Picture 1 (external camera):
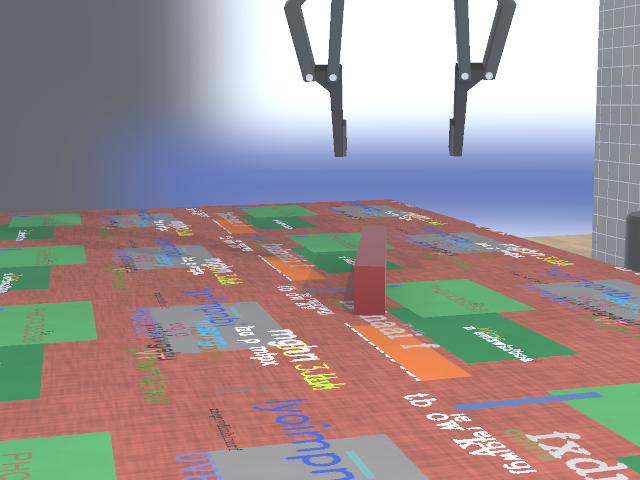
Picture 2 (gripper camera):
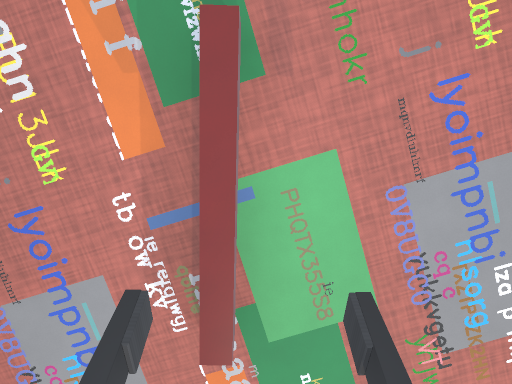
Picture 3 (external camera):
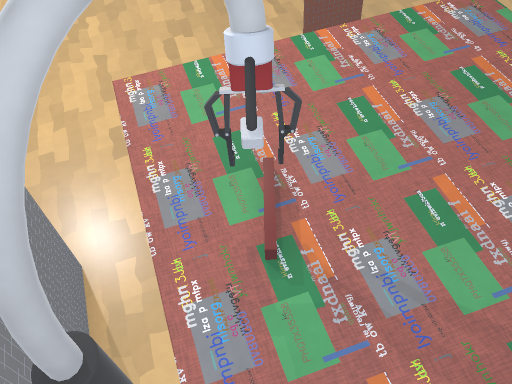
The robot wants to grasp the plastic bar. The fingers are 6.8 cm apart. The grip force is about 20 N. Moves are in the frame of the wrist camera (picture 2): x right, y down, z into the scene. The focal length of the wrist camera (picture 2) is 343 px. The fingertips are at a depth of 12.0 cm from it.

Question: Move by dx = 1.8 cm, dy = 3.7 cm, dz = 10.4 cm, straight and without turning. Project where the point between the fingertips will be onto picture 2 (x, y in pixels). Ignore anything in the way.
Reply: (280, 308)

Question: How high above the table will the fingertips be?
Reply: -0.1 cm

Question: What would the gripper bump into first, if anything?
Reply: The plastic bar

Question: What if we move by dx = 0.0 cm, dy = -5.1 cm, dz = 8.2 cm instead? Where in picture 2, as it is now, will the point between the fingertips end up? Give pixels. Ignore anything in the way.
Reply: (251, 172)

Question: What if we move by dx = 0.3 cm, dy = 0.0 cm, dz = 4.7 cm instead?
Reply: (256, 273)

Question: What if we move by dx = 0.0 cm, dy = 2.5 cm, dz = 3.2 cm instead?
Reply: (250, 338)

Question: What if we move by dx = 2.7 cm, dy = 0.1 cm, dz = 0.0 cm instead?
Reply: (327, 308)
